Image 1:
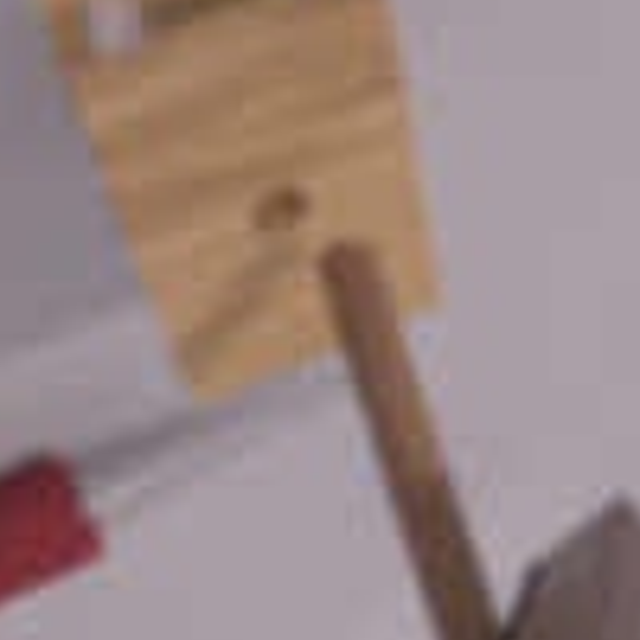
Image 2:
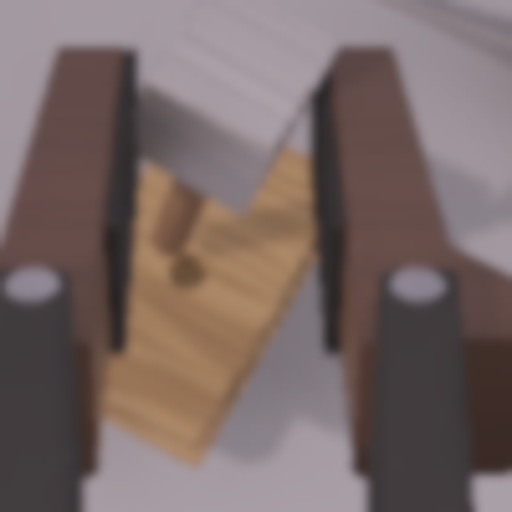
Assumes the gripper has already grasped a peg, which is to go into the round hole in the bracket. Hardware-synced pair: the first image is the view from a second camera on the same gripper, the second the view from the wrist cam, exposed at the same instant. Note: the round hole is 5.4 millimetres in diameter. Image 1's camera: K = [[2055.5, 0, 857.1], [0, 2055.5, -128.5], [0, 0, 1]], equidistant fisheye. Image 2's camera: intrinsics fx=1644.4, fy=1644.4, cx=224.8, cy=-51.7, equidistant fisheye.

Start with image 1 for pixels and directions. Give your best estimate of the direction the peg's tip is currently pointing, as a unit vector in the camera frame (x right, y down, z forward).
[-0.39, -0.72, 0.57]
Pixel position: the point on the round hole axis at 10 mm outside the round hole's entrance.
(324, 302)
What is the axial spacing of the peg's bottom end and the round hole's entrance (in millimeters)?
6 mm
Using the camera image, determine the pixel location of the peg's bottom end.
(343, 252)
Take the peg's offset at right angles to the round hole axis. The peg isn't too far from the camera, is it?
Yes, it is.
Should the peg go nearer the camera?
Yes
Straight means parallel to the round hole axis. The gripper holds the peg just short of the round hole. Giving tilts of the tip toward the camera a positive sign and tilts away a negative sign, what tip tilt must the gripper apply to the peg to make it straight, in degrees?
-3.5°
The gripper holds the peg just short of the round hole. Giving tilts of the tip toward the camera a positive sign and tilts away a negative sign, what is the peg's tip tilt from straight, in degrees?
+3.5°
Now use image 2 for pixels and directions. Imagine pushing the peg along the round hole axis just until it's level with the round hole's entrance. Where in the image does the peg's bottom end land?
(170, 253)
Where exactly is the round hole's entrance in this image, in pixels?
(187, 271)
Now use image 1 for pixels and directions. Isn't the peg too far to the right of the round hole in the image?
Yes
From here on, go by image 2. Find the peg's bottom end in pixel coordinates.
(169, 240)
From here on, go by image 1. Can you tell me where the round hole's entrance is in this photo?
(279, 210)
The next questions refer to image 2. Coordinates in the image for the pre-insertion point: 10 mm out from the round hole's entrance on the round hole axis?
(186, 248)
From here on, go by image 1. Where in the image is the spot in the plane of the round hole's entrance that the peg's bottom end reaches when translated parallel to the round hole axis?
(318, 203)
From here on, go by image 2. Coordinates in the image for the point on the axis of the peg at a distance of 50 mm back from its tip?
(232, 90)
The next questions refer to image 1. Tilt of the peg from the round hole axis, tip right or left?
right
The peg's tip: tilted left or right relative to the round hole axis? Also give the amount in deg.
right, 8.9°
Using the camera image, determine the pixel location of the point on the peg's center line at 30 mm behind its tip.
(451, 581)
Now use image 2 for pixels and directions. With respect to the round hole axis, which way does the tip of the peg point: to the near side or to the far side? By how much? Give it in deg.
far side, 0.9°
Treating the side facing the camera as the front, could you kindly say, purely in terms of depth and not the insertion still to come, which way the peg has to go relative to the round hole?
Toward the front
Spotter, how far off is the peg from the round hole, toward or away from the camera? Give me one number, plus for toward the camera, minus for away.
-3 mm
